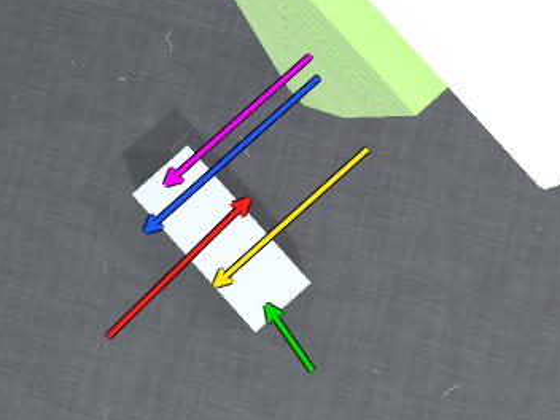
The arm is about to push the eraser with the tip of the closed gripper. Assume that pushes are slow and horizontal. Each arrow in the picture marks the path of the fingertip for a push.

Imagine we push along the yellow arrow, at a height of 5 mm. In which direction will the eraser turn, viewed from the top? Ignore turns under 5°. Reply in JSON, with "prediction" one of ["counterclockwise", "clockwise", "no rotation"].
{"prediction": "clockwise"}
